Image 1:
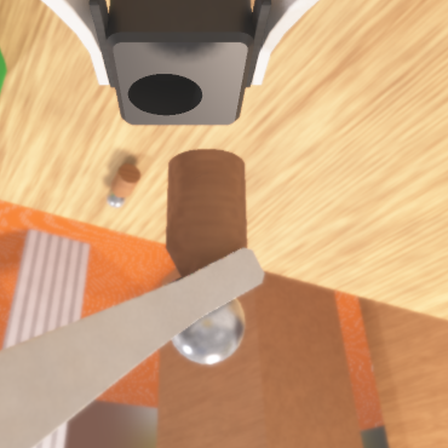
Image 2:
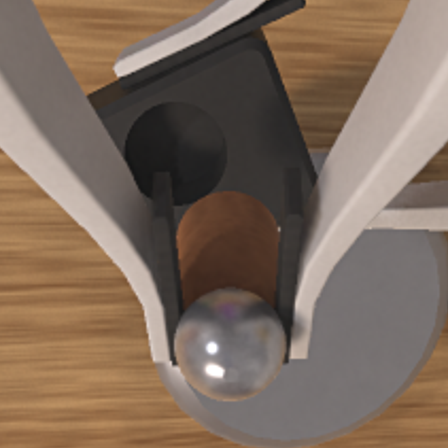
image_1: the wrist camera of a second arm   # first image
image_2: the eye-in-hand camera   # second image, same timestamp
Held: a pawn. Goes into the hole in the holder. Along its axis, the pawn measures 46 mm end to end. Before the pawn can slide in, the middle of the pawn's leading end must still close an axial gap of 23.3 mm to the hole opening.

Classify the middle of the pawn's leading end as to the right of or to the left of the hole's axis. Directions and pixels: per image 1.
Right
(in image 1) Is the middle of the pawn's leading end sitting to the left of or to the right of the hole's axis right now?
Right
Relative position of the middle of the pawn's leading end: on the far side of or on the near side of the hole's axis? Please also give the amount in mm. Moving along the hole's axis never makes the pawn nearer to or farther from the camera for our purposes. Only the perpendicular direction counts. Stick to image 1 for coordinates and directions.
4.9 mm to the near side
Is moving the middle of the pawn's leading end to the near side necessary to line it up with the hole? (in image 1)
No
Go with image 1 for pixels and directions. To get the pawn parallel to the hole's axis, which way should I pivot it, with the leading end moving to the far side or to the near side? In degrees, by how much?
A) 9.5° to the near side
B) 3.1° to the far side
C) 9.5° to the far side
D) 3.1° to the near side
B
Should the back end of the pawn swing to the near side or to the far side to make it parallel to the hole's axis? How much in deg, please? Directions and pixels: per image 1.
3.1° to the near side
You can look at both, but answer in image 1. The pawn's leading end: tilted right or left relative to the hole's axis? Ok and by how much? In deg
1.2° right
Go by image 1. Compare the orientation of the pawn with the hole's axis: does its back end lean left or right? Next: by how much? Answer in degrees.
1.2° left
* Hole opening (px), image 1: (165, 95)
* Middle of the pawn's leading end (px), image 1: (206, 163)
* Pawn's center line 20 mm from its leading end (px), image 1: (206, 243)
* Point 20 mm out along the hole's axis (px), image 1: (164, 160)
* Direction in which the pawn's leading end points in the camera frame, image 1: [0.02, -0.92, 0.39]
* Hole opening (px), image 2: (175, 155)
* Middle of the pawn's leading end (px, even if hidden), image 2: (227, 240)
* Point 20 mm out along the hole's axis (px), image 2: (178, 193)
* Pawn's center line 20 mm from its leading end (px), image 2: (228, 291)
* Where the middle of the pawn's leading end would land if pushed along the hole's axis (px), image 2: (220, 192)
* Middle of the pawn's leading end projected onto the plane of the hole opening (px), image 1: (204, 85)
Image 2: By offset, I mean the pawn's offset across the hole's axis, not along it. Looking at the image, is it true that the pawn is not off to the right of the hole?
No
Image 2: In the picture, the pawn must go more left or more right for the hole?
More left
